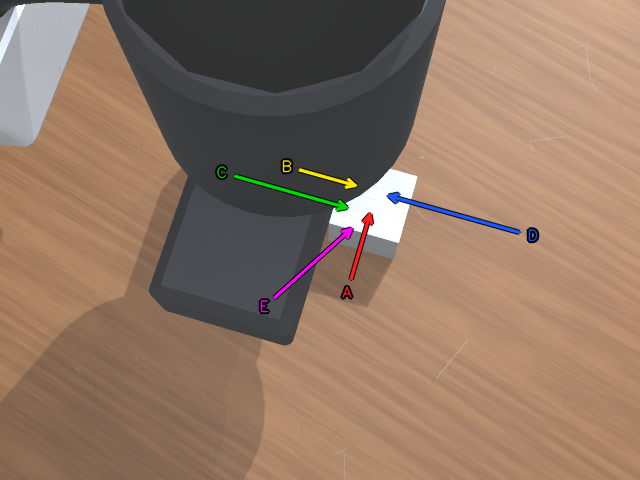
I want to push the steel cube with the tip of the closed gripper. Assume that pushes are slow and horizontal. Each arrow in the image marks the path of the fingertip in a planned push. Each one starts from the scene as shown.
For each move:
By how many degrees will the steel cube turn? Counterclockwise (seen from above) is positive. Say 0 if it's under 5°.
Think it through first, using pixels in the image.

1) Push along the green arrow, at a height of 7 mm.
Center of mass: [371, 209]
Path: [235, 176] to [346, 207]
The line of the push goes through the center of mass.
That leaves almost no lever to turn it.
Answer: 0

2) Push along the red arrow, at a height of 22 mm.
Center of mass: [371, 209]
Path: [351, 278] to [369, 214]
The line of the push goes through the center of mass.
That leaves almost no lever to turn it.
Answer: 0
